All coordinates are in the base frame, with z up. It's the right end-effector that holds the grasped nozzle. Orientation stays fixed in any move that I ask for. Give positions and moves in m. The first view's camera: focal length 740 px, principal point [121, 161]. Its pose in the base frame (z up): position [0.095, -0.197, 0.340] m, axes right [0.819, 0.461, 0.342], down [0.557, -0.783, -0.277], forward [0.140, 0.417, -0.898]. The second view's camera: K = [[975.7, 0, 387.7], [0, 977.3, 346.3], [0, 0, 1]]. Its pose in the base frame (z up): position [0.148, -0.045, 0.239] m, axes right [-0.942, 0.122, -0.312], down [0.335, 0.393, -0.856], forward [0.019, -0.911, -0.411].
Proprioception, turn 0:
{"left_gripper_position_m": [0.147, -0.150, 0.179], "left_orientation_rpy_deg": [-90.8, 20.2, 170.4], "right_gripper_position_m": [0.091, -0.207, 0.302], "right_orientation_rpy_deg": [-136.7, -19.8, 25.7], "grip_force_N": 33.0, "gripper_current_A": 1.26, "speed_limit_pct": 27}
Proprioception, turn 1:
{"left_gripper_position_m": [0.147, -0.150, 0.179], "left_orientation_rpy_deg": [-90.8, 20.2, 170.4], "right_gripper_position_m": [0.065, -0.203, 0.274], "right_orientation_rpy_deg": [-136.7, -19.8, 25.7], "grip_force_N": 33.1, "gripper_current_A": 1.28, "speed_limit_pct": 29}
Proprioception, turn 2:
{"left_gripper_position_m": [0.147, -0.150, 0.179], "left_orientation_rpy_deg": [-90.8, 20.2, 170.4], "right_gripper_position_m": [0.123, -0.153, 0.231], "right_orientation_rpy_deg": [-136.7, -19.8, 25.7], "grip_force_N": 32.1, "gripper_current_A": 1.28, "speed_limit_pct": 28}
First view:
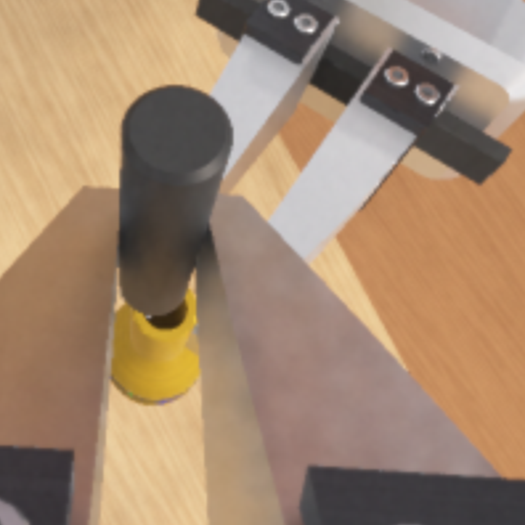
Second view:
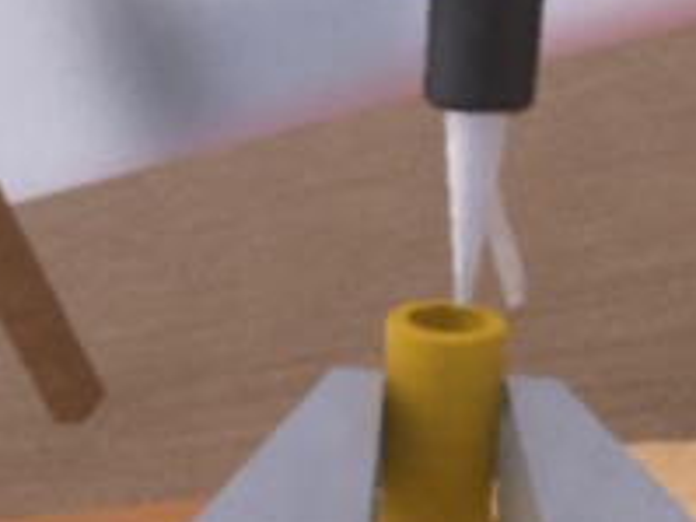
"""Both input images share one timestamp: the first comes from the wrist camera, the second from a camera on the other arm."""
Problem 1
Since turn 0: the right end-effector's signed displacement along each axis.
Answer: [0.032, 0.054, -0.071]
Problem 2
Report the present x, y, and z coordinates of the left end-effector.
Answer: [0.147, -0.150, 0.179]
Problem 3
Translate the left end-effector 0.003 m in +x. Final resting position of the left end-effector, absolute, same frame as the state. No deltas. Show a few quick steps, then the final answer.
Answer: Now at [0.147, -0.150, 0.179]
Move by [0.003, 0.000, 0.000]
x: 0.147 + 0.003 = 0.150
y: -0.150 + 0.000 = -0.150
z: 0.179 + 0.000 = 0.179
So: [0.150, -0.150, 0.179]
